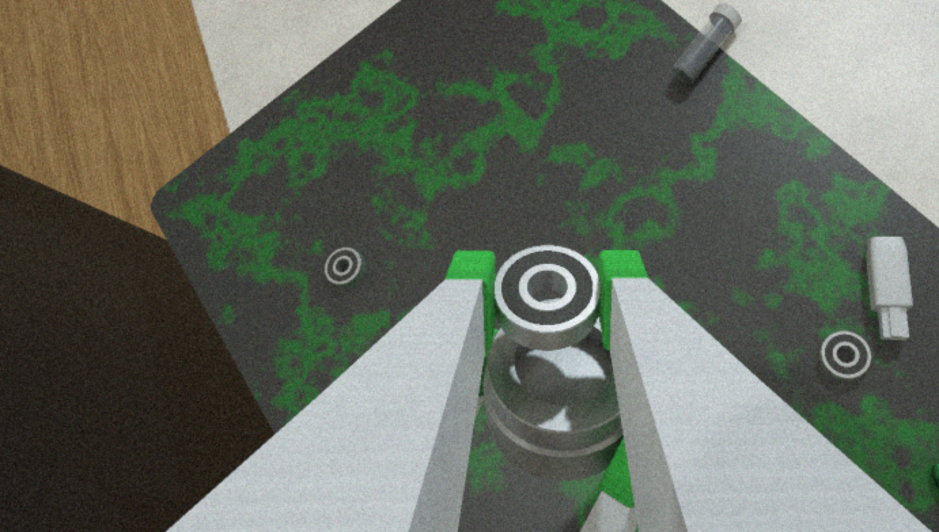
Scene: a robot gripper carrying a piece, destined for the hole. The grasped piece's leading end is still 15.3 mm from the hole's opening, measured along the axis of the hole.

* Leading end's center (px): (547, 305)
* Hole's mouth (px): (565, 359)
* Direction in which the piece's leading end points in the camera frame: [-0.04, 0.65, 0.76]
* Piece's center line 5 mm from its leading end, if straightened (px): (547, 291)
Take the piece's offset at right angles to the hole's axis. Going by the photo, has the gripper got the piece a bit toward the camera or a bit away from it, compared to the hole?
A bit away from the camera, 4.7 mm.
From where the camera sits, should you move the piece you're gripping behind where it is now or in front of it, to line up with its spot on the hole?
In front
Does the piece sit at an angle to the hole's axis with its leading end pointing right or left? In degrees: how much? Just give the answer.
0 deg
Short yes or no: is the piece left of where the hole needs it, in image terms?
Yes
